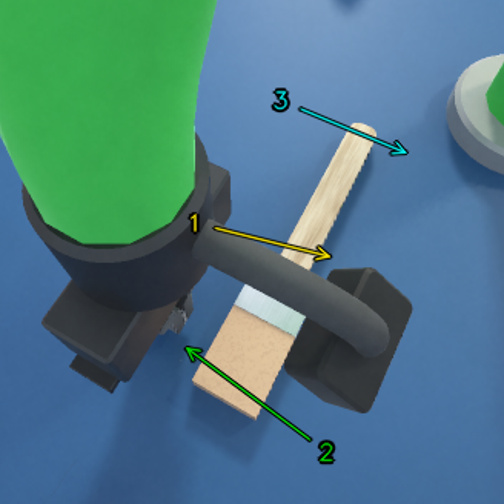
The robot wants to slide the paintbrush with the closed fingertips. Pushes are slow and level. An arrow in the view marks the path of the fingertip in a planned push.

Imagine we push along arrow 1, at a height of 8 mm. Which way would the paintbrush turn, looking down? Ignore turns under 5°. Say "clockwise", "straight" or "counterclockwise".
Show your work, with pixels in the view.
The push goes from [215, 228] to [329, 256].
In the view, it goes mostly right.
The center of mass is at [291, 270].
The push's line passes above the center of mass.
Pushing right, above the center of mass, turns it clockwise.
Answer: clockwise
